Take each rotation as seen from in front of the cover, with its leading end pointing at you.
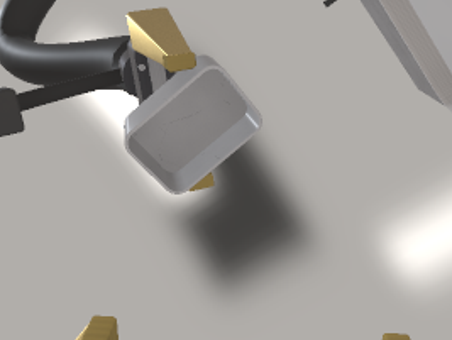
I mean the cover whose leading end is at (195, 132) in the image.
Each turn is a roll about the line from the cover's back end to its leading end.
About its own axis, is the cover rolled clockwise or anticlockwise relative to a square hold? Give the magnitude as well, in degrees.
32 degrees anticlockwise
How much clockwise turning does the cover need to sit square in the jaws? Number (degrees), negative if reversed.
32
